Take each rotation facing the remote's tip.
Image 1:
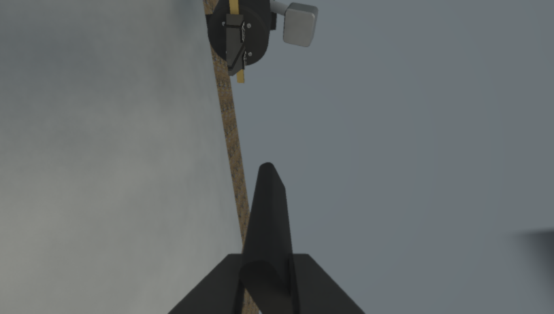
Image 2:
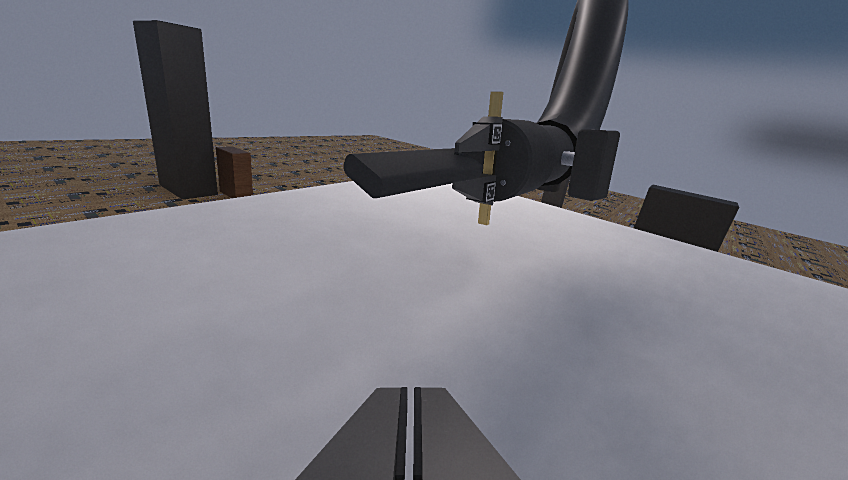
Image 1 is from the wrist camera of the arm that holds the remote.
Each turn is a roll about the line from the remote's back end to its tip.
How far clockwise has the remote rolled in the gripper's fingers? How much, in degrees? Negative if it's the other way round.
26

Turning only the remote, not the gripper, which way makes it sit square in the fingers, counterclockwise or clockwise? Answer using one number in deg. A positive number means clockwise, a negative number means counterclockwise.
-26
